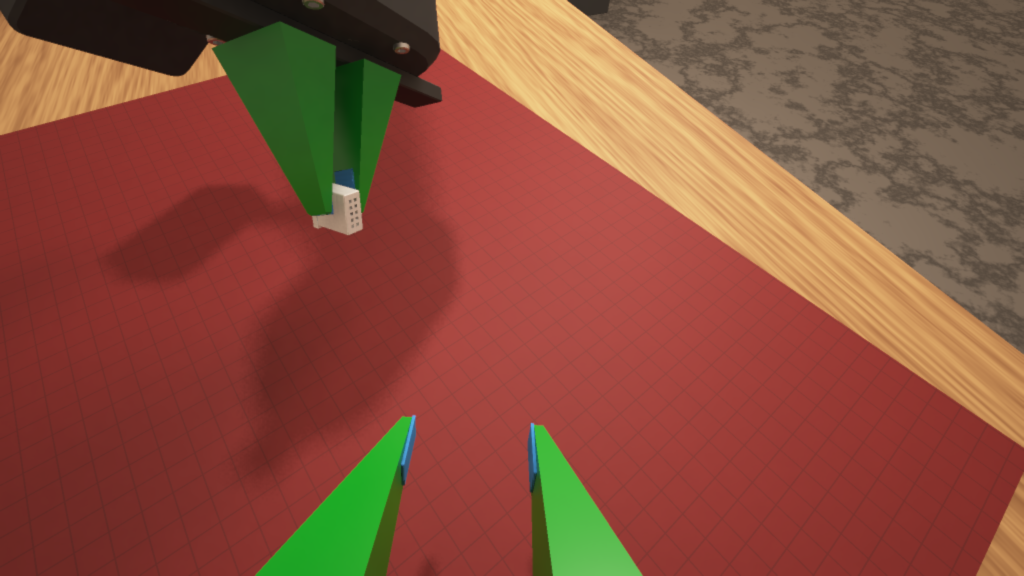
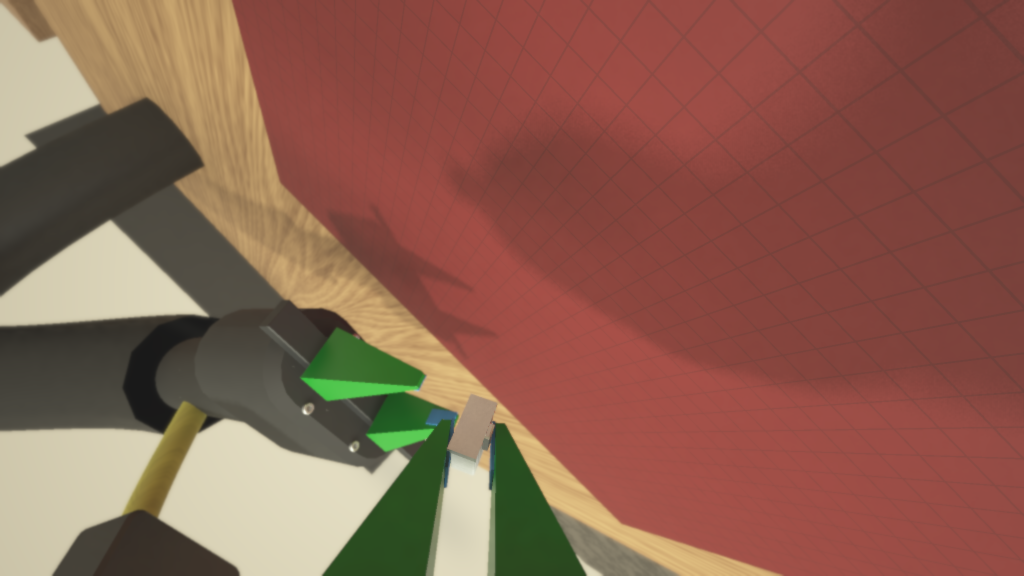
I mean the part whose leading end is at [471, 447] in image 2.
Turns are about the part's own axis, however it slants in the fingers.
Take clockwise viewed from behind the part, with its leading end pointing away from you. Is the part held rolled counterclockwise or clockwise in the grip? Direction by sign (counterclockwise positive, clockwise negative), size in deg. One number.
-17

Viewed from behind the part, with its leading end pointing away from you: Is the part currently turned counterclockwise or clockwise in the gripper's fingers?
clockwise

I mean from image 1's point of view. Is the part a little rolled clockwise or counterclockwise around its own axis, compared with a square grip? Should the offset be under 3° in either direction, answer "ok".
counterclockwise

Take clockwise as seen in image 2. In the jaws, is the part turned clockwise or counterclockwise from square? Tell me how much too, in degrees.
clockwise, 17°

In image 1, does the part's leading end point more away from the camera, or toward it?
toward
